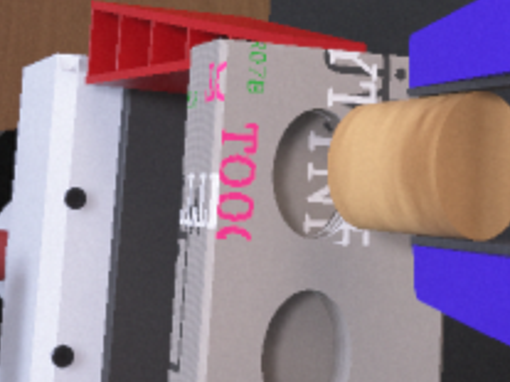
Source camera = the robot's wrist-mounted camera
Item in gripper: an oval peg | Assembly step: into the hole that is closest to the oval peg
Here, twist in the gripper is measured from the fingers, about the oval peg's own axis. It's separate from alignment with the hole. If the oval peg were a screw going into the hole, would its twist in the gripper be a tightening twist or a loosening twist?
It would be a tightening twist of 4 degrees.

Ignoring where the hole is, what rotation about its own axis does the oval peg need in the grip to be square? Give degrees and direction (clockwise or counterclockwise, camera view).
4° counterclockwise

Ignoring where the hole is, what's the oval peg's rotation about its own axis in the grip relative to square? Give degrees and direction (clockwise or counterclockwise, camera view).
4° clockwise

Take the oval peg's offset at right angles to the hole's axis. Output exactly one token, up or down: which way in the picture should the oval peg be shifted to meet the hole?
down

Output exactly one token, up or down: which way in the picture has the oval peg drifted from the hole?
up
